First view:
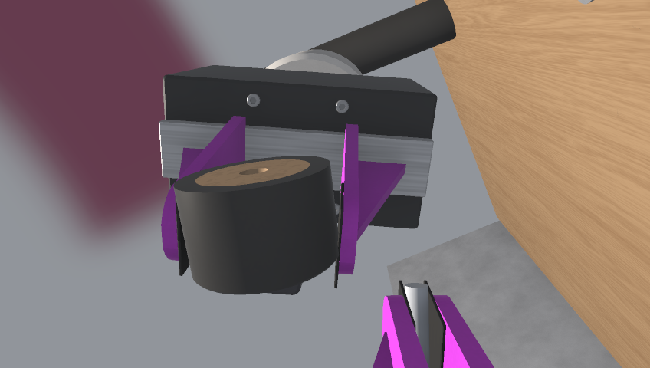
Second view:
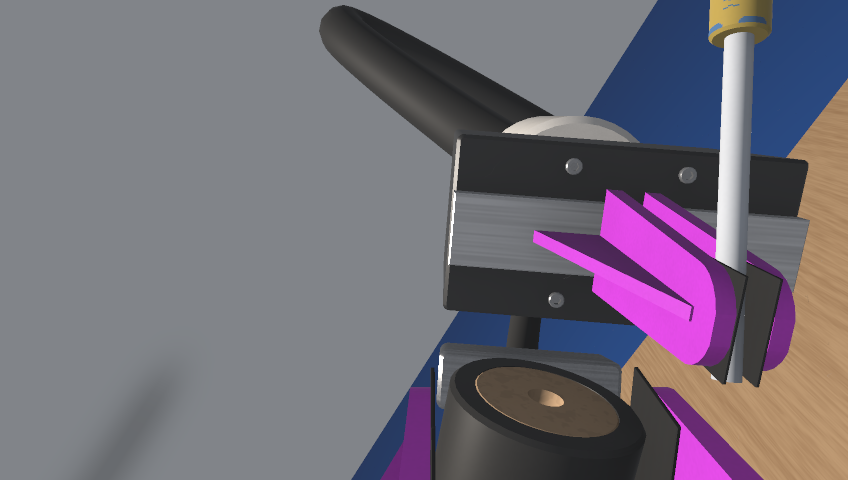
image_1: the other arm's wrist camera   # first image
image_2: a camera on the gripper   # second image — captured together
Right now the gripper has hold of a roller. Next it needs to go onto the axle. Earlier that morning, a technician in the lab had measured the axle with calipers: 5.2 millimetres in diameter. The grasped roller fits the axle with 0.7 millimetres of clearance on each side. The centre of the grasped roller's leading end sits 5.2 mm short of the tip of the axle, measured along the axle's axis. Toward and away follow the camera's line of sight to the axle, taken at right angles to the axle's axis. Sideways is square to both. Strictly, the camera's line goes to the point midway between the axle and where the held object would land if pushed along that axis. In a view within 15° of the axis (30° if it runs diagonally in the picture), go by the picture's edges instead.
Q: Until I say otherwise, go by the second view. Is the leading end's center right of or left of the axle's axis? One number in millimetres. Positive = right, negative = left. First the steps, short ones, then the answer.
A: Leading end at [545, 397], axle at [726, 380]
Gap along the axis ≈ 5.2 mm
Pushed straight on, it lands at [547, 368]
Its miss has a component of 179.6 px left
Scale that way ≈ 5.84 px/mm
Offset = 179.6 / 5.84 = 30.8 mm
So: -30.8

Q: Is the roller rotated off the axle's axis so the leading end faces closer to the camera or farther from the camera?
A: closer

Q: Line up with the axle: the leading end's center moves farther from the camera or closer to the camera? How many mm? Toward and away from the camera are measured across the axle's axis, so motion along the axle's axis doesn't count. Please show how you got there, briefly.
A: The second view: leading end at [545, 397], axle at [726, 380]
The first view: leading end at [267, 260], axle at [416, 285]
Let g be the gap along the axis, d the offset away from the second view's camera, and s the offset to the right in the second view
s ≈ -30.7 mm
In the second view it looks 7.4 mm out along the axis: 0.99 g - 0.11 d - 0.01 s = 7.4
In the first view it looks -34.7 mm across the axis (right is positive): 0.52 d + 0.86 s = -34.7
Solving: g = 5.4 mm, d = -16.0 mm
So: 16.0 mm farther
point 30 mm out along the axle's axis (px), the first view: [414, 153]
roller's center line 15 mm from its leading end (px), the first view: [258, 200]
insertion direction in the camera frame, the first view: [0.01, 1.00, -0.02]
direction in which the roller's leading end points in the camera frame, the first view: [0.12, 0.97, 0.23]
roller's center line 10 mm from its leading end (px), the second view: [533, 447]
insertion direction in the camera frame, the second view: [0.08, -0.99, 0.08]
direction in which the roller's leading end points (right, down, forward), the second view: [0.18, -0.97, -0.18]
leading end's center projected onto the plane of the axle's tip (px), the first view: [268, 282]

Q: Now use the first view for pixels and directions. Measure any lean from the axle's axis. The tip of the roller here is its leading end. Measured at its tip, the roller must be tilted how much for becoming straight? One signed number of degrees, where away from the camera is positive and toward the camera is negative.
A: -15°
